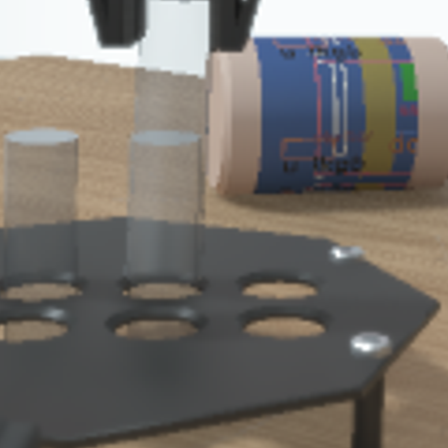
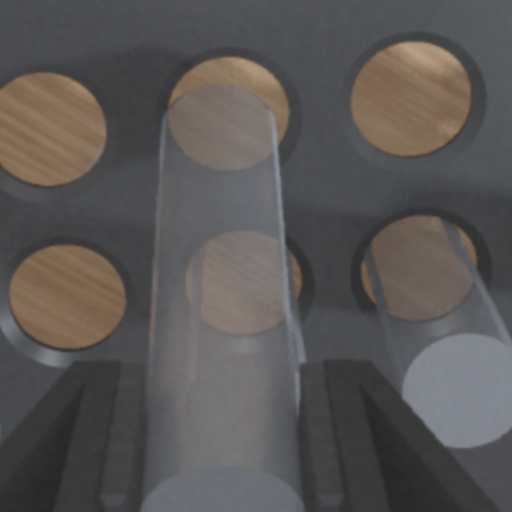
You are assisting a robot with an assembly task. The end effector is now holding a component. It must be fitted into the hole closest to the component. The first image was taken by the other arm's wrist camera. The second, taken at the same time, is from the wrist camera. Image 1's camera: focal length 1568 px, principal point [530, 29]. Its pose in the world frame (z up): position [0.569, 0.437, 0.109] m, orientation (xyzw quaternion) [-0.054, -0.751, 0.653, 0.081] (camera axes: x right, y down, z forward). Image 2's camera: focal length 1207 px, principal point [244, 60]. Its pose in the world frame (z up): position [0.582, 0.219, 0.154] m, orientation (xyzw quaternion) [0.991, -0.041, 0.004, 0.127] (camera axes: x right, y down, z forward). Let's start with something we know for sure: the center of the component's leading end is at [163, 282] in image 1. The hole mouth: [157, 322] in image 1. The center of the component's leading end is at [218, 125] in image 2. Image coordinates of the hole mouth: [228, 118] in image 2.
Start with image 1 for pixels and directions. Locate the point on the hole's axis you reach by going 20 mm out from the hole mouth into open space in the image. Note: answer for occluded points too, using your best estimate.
[159, 205]
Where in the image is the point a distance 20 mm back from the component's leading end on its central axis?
[169, 161]
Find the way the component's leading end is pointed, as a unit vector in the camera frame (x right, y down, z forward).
[-0.01, 0.98, -0.19]
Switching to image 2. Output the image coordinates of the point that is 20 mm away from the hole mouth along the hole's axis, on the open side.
[229, 179]
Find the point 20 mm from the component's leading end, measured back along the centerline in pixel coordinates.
[219, 252]
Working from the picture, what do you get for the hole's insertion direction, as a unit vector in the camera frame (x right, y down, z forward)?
[-0.02, -0.25, 0.97]
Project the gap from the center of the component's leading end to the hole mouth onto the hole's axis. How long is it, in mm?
7 mm
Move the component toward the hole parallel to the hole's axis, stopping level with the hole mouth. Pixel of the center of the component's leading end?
[218, 105]
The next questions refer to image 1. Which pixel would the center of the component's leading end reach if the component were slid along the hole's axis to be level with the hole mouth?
[162, 325]
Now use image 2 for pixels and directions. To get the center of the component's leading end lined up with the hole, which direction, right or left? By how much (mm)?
1 mm right
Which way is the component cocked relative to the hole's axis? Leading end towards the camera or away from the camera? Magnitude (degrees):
19° towards
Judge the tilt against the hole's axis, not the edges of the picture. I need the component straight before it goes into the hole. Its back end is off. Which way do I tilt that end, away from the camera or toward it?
Toward the camera.
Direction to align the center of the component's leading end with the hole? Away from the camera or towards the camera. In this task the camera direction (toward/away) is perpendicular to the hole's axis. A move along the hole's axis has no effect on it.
away
